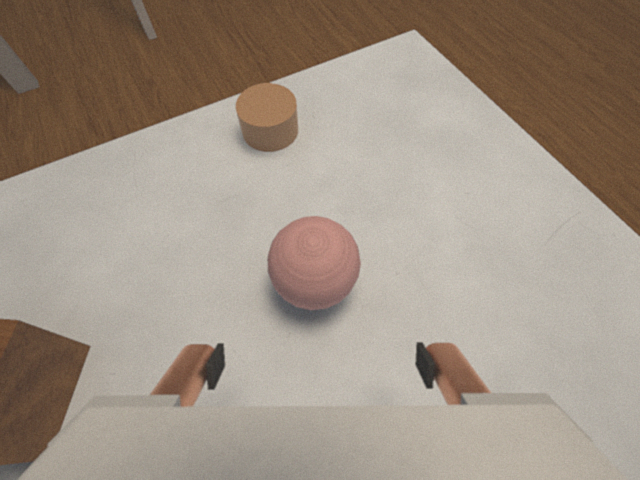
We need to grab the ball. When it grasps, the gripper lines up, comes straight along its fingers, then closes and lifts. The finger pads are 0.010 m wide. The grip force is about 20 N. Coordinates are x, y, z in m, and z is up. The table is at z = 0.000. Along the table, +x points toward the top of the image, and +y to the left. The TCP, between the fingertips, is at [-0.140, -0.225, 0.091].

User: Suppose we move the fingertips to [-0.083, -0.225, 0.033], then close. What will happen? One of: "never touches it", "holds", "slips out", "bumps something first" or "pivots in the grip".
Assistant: holds

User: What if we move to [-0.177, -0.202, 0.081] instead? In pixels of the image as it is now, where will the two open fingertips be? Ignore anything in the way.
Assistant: [152, 466] and [355, 465]

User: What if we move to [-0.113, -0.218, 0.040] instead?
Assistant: [241, 318] and [374, 317]
